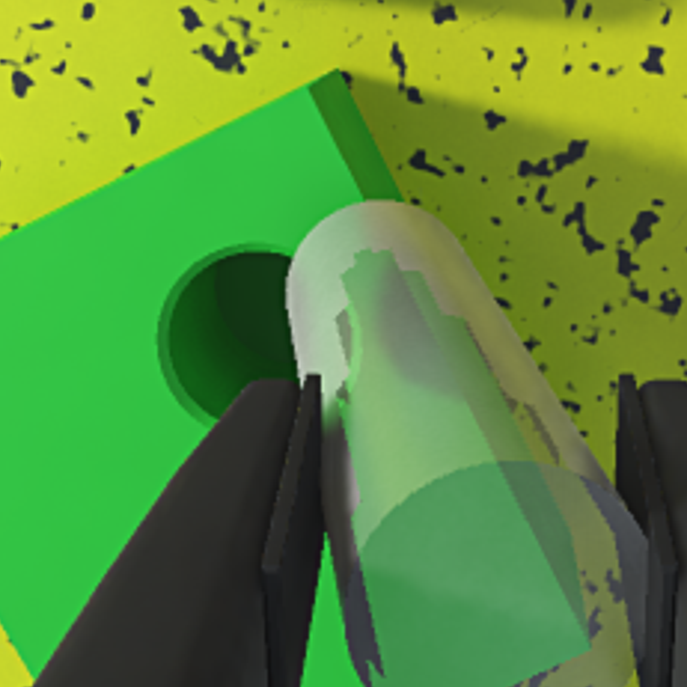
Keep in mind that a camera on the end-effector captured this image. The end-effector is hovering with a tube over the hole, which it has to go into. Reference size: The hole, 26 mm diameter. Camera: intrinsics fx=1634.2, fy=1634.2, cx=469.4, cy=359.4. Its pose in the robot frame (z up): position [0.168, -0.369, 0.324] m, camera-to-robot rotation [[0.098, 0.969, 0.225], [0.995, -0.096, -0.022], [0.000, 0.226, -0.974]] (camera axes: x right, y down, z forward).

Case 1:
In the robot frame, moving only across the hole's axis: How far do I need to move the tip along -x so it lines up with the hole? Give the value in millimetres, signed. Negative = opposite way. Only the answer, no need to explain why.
-6.9

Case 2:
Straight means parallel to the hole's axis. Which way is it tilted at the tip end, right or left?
left

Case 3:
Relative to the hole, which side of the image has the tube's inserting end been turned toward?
Left

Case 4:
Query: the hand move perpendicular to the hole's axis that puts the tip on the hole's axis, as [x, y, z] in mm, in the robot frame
[6.9, -17.9, 0.0]

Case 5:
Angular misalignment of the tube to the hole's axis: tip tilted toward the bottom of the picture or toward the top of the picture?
Up

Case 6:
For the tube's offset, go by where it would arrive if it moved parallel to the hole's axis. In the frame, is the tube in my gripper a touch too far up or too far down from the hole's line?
up

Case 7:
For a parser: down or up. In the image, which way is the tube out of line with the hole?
up

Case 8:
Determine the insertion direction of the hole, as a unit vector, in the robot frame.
[0.00, 0.00, -1.00]
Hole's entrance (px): x=259, y=344
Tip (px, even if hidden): x=379, y=290
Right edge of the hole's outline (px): x=352, y=344
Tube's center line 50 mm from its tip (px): x=425, y=410
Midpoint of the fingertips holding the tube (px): x=469, y=451
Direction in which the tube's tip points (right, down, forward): [-0.15, -0.30, 0.94]
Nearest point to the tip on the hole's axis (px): x=254, y=352
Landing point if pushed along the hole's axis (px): x=381, y=283
